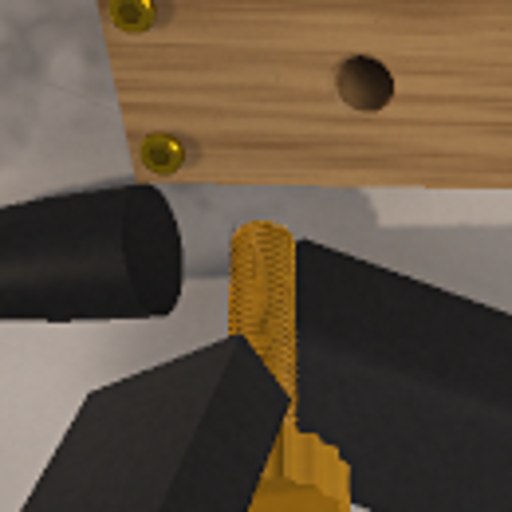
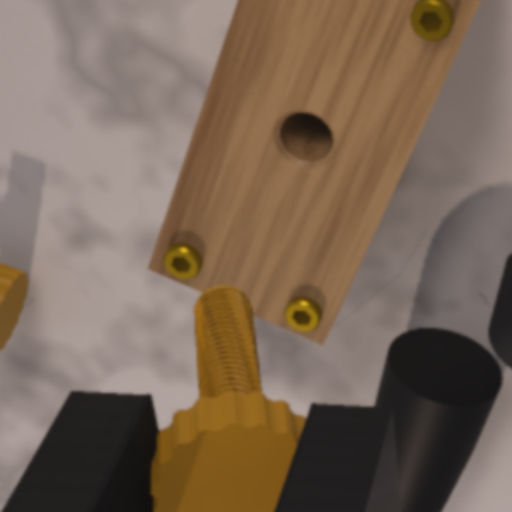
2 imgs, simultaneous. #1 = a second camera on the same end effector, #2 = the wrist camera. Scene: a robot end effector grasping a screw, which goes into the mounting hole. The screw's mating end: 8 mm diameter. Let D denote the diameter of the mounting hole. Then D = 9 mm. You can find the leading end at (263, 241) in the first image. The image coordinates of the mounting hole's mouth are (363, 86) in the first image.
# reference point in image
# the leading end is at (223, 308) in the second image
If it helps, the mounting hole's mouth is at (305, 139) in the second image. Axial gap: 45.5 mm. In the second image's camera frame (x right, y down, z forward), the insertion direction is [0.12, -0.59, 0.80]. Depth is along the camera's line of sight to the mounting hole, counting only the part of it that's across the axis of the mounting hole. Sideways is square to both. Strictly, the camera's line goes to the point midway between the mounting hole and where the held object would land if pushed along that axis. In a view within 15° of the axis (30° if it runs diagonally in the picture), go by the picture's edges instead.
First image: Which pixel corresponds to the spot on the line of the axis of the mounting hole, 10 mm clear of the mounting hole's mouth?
(348, 114)

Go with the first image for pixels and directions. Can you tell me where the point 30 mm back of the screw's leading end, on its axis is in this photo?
(260, 433)

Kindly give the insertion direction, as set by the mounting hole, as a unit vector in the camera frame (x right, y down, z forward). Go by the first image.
[0.09, -0.57, 0.82]

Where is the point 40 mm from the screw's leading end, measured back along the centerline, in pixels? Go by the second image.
(238, 478)

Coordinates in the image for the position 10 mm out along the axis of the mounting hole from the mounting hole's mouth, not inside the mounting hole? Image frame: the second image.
(289, 168)

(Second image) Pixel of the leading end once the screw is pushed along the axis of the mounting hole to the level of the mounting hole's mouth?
(306, 155)

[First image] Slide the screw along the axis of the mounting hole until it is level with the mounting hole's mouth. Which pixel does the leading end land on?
(346, 94)

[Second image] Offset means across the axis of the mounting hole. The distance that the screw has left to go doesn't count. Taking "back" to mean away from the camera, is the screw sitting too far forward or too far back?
too far back

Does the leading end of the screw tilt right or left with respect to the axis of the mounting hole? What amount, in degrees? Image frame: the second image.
Left, 15 degrees

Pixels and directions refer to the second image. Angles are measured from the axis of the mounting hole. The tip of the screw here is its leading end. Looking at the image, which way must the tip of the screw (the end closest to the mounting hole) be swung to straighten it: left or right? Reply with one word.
right

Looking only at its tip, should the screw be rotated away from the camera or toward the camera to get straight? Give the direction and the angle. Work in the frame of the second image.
Toward the camera, 14°

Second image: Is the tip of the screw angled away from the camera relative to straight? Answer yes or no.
yes
